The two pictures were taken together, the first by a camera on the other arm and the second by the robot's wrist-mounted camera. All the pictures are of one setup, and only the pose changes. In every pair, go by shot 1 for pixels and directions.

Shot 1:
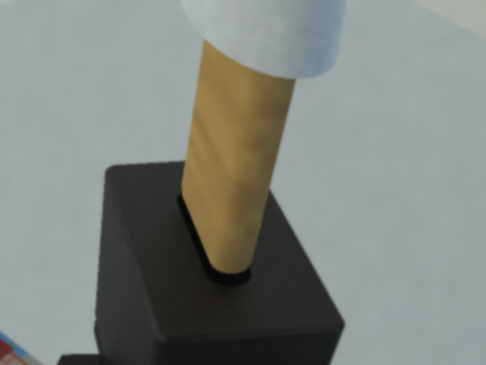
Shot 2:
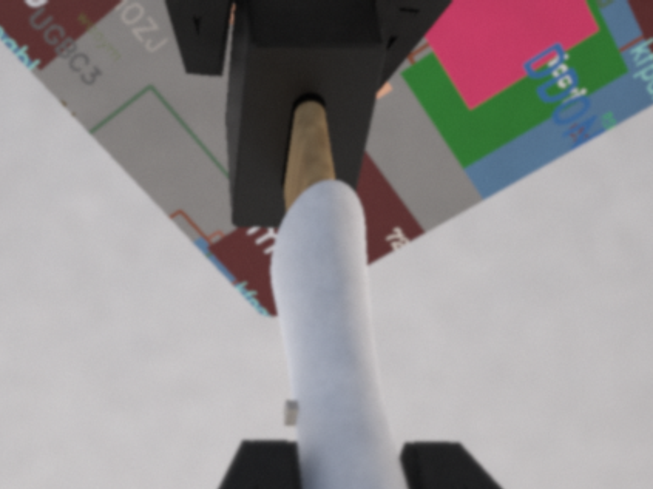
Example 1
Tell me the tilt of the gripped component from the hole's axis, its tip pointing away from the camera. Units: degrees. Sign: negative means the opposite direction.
0.0
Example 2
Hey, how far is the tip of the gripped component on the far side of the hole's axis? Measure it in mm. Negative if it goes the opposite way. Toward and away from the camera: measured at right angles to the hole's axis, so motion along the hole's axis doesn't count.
0.0
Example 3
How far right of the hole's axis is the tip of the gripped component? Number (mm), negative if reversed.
0.0
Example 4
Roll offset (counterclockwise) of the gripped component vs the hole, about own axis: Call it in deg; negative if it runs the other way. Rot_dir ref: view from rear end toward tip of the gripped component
0.0
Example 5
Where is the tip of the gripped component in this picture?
(213, 226)
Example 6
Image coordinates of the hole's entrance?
(211, 234)

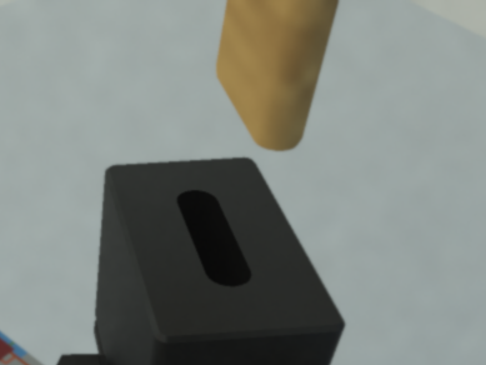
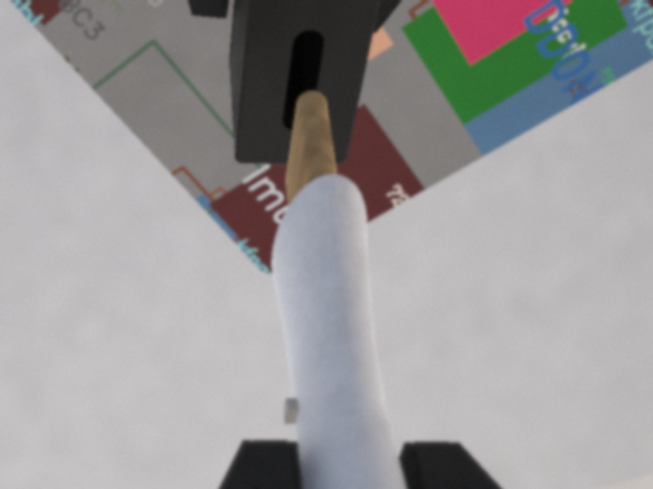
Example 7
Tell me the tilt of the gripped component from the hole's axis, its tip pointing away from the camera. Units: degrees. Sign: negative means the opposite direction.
0.0
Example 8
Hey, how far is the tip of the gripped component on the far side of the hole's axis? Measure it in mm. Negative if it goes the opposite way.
-0.9
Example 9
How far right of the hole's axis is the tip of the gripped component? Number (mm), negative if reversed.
+1.4
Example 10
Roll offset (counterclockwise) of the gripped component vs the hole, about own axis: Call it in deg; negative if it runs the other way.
0.0
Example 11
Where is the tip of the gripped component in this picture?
(254, 106)
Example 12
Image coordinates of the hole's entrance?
(211, 234)

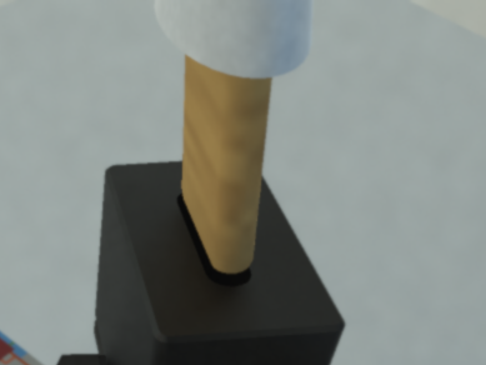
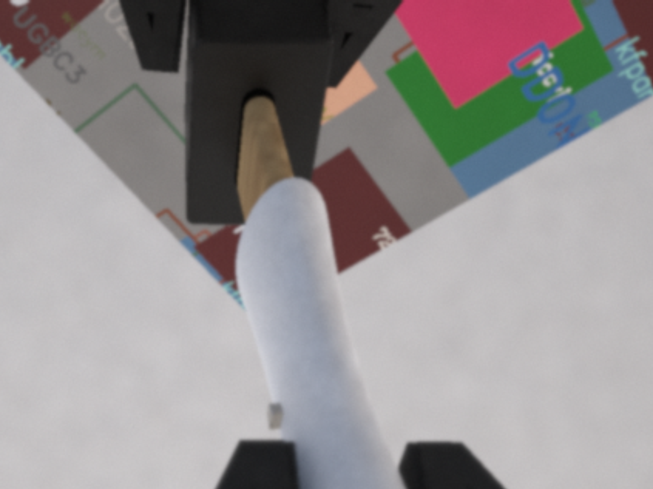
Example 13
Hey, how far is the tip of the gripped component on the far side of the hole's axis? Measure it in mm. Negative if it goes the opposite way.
-0.2
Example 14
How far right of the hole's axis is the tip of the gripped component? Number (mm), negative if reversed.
+0.1
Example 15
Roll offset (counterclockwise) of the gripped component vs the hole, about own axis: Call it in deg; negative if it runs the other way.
0.0
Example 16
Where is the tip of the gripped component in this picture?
(214, 226)
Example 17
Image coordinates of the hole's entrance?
(211, 234)

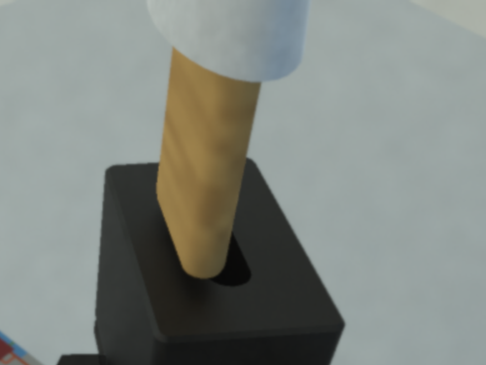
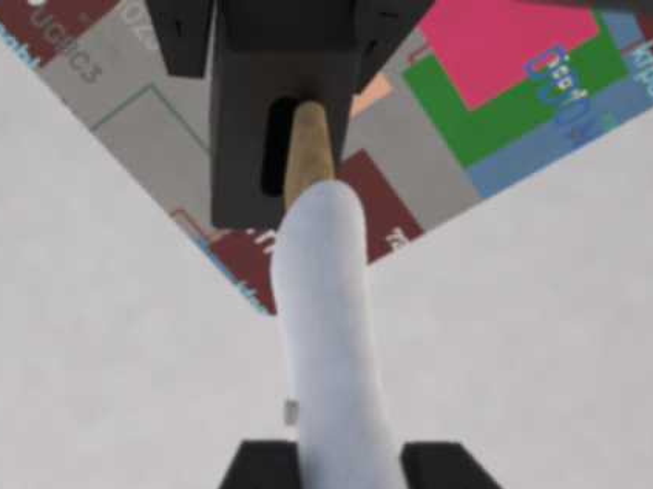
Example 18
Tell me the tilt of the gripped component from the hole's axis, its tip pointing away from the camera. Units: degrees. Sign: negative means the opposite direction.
+0.4
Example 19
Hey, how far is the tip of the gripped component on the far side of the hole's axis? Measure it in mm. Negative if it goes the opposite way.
-1.7
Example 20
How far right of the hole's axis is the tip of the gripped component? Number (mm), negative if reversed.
-2.2
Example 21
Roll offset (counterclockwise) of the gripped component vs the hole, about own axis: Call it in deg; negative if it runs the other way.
0.0
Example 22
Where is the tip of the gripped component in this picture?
(187, 230)
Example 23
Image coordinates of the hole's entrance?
(211, 234)

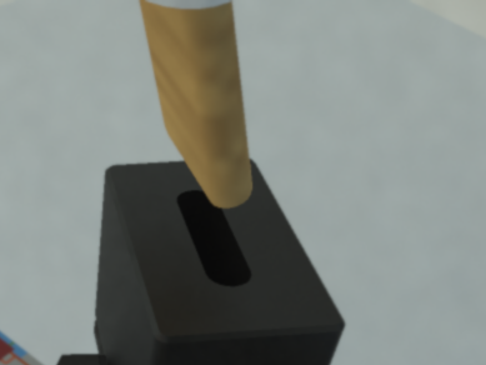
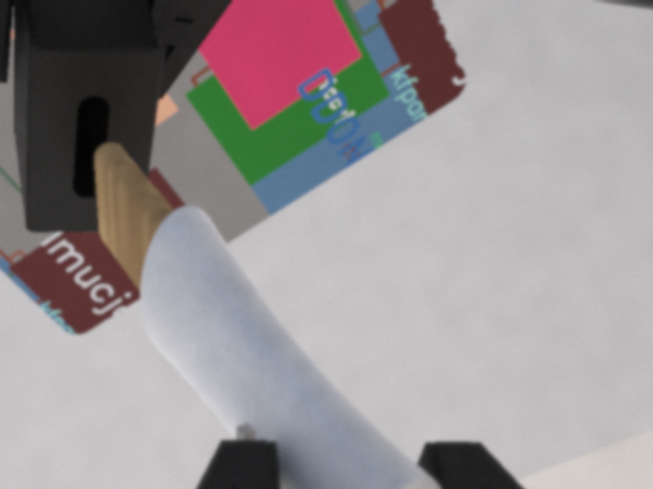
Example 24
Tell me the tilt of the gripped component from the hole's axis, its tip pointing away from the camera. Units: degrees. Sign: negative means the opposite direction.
+9.8
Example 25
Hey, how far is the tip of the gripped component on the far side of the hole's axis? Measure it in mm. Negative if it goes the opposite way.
+0.3
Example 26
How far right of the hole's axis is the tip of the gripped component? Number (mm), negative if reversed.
-1.6
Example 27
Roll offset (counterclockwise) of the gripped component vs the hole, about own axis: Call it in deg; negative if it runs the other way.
+6.7
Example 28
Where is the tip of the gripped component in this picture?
(206, 159)
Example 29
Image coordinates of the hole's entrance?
(211, 234)
